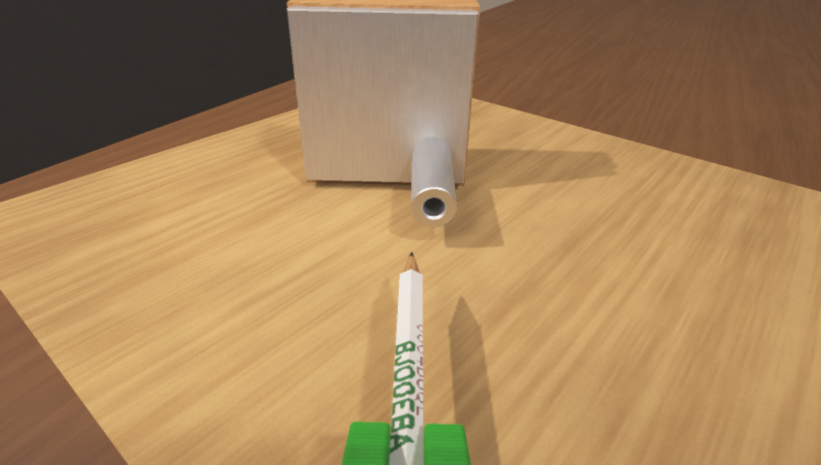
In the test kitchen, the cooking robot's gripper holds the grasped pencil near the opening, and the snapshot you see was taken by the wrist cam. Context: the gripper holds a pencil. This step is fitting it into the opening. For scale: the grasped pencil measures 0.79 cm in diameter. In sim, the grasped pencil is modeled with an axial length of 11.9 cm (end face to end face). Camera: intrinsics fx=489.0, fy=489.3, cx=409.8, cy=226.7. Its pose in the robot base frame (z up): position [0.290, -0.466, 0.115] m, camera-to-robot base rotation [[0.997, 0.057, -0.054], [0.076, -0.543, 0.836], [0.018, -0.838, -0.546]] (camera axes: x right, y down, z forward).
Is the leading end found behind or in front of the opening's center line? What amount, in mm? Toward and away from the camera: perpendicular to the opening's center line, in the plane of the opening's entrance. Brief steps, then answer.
Leading end at (411, 252), opening at (433, 208)
Gap along the axis ≈ 30.2 mm
Pushed straight in, it lands at (412, 206)
Its miss has a component of 2.6 px toward the viewer
Scale that way ≈ 2.26 px/mm
Offset = 2.6 / 2.26 = 1.2 mm
Final answer: in front, 1.2 mm
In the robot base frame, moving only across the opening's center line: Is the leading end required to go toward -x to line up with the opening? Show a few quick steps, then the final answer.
Move to the right ≈ 8.0 mm, along [1.00, 0.06, 0.04]
Move away from the viewer ≈ 1.1 mm, along [0.04, 0.00, -1.00]
x: 8.0 × 1.0 + 1.1 × 0.04 = 8.0 mm
Final answer: no
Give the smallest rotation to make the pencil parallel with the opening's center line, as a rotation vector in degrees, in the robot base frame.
[0, 0, 0]
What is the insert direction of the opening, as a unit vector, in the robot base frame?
[-0.06, 1.00, 0.00]
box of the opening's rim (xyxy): [422, 198, 445, 217]
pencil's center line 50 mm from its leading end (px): (408, 373)
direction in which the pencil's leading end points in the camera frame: [0.02, -0.55, 0.84]
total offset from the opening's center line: 8.1 mm
